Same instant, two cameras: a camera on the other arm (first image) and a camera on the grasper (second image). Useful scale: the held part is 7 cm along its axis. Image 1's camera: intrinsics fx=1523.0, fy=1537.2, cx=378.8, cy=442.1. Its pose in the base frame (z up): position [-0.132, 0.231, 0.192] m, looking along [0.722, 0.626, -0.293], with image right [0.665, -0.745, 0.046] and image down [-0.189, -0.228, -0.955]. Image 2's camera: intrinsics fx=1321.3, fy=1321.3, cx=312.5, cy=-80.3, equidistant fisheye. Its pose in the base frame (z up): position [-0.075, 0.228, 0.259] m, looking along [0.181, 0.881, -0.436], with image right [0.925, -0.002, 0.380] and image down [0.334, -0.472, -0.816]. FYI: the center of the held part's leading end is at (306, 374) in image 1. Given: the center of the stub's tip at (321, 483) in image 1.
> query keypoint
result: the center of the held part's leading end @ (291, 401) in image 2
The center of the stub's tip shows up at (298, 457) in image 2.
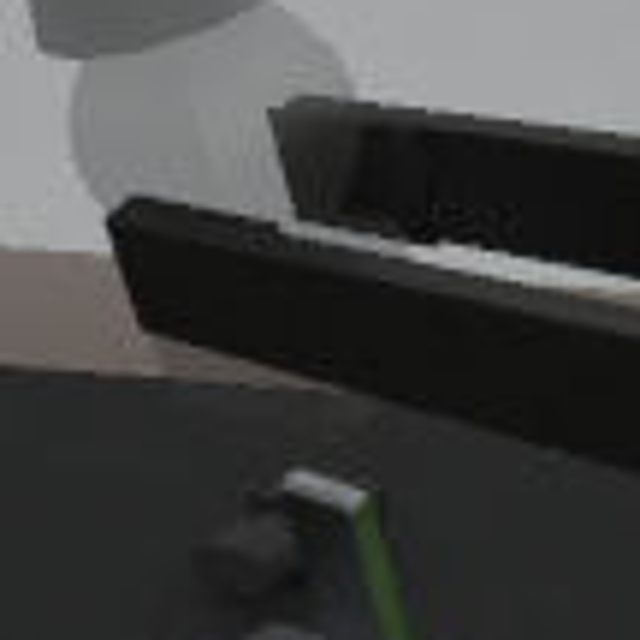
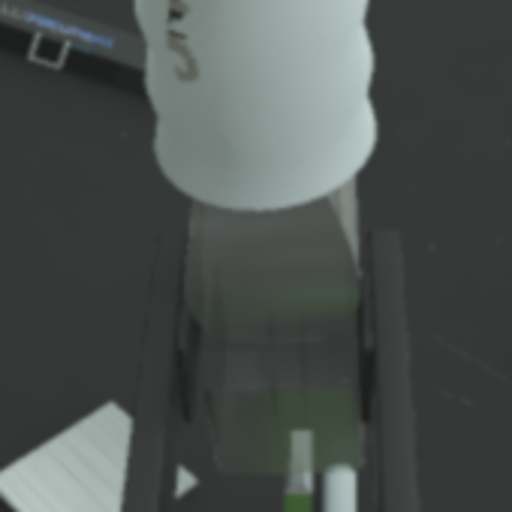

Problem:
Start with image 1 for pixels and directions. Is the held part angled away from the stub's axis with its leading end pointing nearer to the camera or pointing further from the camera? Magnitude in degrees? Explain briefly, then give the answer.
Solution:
If it were straight, the held part would be seen about 60° from end-on
It's seen about 60° from end-on
Its rear end leans 60 - 60 = 0°
Answer: 0°
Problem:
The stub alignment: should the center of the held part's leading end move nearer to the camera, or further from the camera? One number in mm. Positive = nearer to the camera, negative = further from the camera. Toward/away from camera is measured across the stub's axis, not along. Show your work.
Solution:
Image 1: leading end at (306, 374), stub at (321, 483)
Image 2: leading end at (291, 401), stub at (298, 457)
Let g be the gap along the axis, d the offset away from image 1's camera, and s the offset to the right in image 1
s ≈ 1.5 mm
In image 1 it looks 9.9 mm out along the axis: 0.83 g + 0.56 d = 9.9
In image 2 it looks -0.6 mm across the axis (right is positive): 0.64 d + 0.77 s = -0.6
Solving: g = 13.8 mm, d = -2.7 mm
Answer: -2.7
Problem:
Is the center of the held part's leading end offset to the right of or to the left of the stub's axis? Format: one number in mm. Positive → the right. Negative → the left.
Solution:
1.5
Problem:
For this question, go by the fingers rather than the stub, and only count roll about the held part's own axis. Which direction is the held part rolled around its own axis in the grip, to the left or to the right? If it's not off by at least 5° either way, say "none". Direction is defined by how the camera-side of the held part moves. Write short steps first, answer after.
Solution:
Across its leading end, its midline runs from (251, 422) to (358, 328)
Square in the fingers, that would run from (252, 422) to (358, 328)
So it's rolled about 0°
Answer: none
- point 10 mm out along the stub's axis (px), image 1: (296, 398)
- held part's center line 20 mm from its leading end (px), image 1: (232, 179)
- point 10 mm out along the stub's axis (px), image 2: (297, 402)
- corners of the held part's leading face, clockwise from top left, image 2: (227, 335), (358, 330), (364, 472), (217, 477)
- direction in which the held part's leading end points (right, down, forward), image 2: [0.06, 0.90, 0.43]
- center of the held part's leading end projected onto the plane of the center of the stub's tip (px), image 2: (293, 476)
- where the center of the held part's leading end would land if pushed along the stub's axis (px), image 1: (340, 494)
